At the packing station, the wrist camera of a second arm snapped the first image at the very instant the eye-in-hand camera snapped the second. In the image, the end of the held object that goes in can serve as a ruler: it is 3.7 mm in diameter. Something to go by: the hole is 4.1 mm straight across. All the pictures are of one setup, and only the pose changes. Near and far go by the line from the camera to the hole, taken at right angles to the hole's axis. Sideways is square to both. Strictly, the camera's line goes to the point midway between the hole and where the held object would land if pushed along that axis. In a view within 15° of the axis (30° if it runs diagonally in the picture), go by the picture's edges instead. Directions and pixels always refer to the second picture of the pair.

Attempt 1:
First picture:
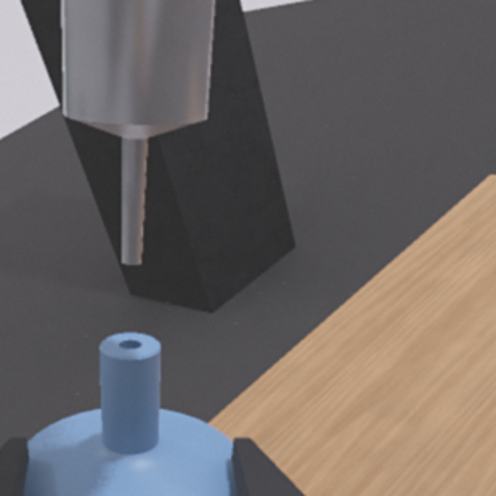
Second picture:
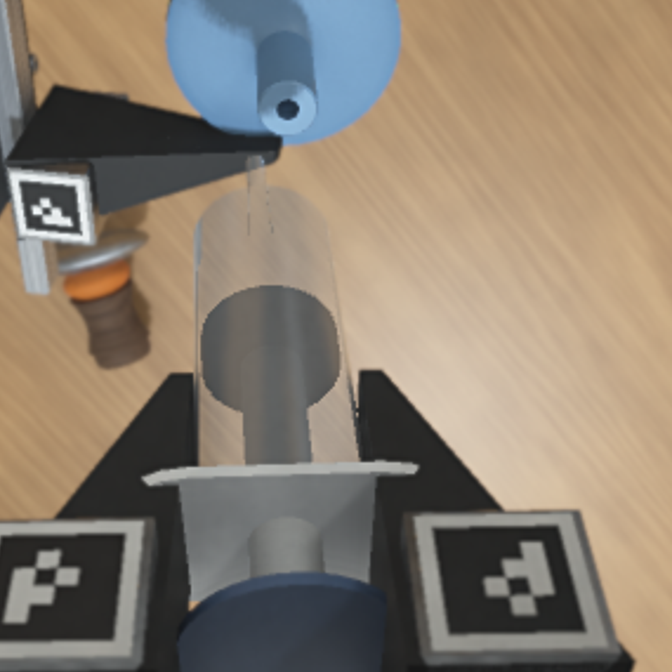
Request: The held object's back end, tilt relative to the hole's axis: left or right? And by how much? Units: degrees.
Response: Right, 2 deg
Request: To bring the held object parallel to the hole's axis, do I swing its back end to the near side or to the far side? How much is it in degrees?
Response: Near side, 1 deg

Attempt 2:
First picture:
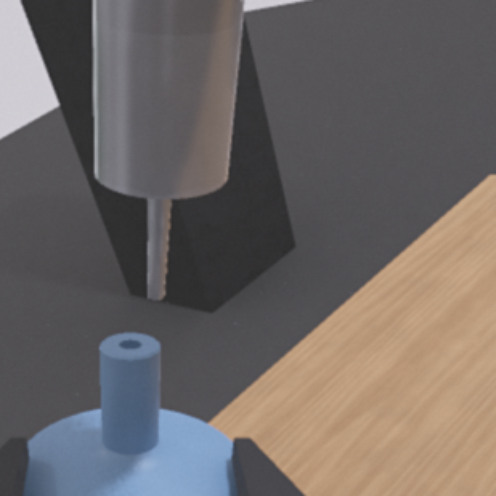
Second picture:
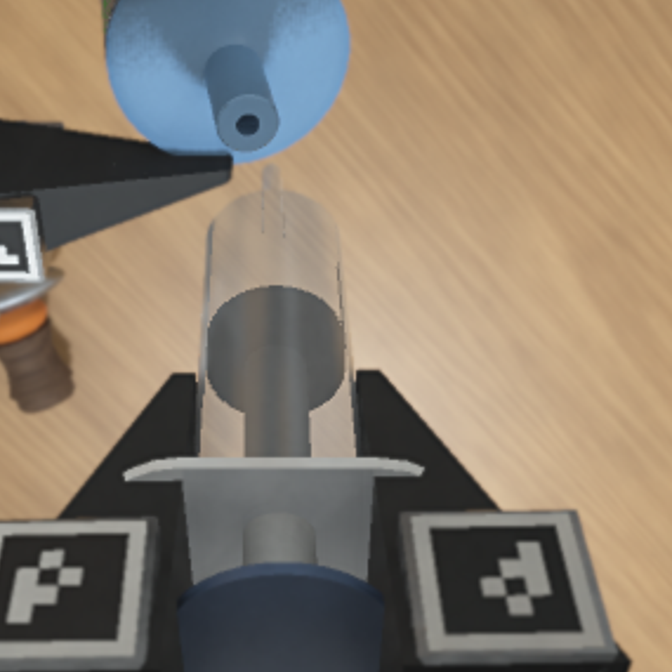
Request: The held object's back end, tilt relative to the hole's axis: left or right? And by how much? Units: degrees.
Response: Left, 8 deg
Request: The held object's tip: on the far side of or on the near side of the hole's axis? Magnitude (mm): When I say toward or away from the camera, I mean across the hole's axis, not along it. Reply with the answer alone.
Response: Far side, 5.0 mm

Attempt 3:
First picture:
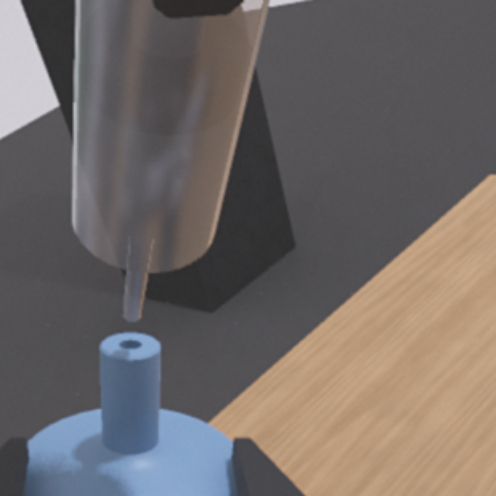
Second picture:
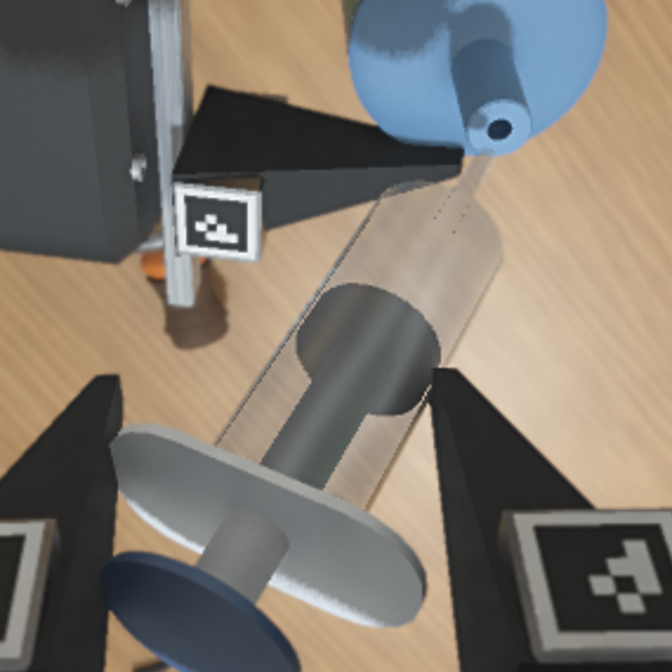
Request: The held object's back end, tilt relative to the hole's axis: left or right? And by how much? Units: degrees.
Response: Left, 28 deg
